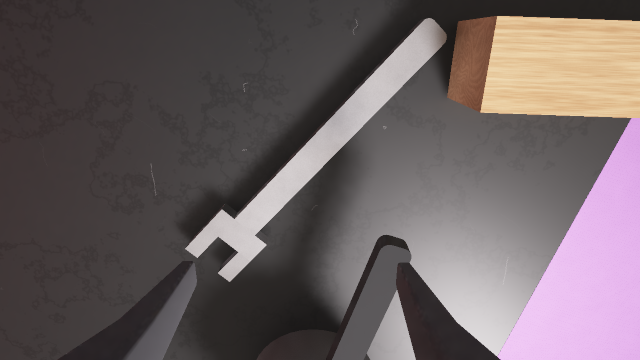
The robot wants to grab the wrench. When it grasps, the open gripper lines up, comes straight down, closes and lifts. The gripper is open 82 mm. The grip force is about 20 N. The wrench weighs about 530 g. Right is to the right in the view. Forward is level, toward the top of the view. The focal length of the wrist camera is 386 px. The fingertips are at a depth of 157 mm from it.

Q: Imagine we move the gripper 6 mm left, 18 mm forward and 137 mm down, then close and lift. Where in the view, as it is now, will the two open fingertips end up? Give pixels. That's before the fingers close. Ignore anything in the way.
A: (243, 144) and (356, 144)

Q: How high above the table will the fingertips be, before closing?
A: 7 mm

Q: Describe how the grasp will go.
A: It swings in the fingers, since they grip too far from its center of mass.
